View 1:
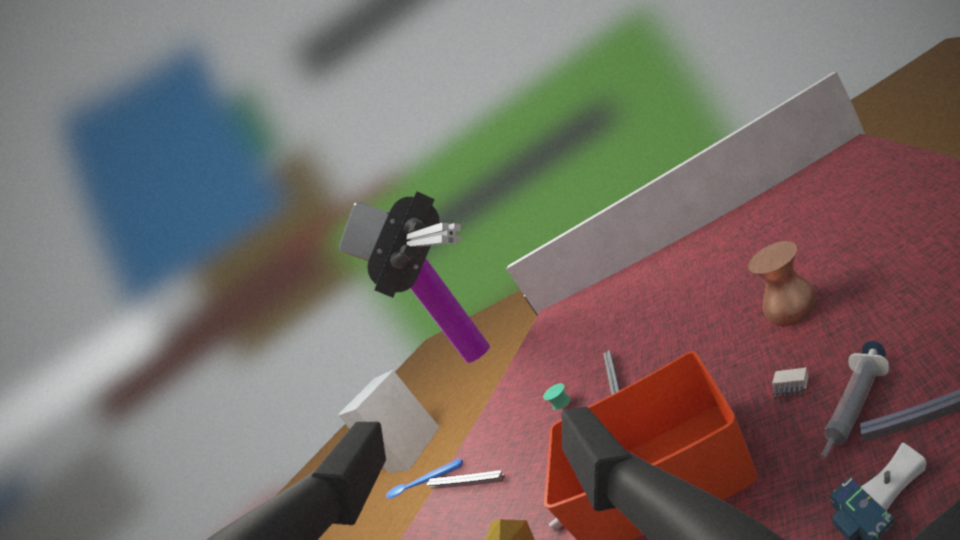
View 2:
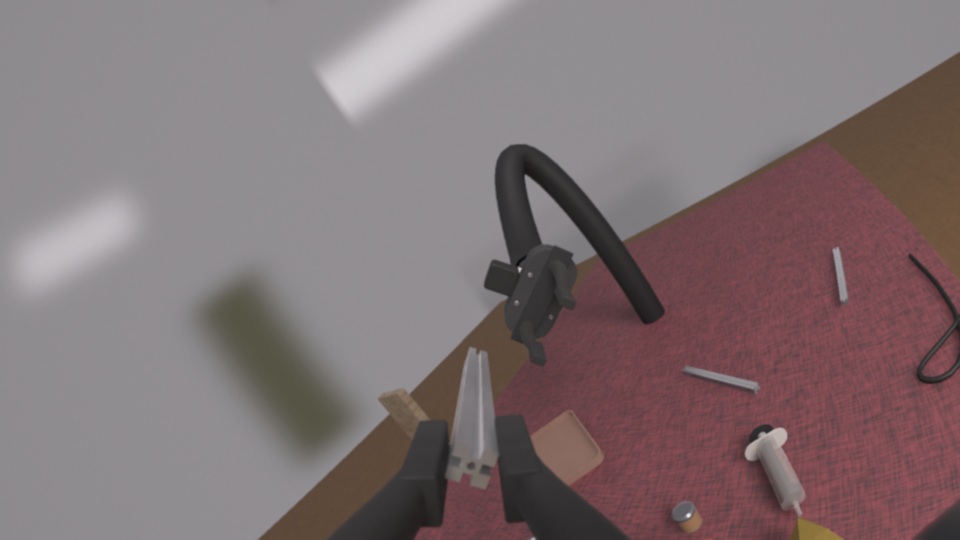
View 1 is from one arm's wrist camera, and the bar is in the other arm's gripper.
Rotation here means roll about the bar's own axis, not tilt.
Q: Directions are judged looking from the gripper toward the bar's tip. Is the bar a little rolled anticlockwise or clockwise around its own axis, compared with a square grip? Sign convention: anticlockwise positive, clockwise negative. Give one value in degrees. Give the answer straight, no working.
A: -22
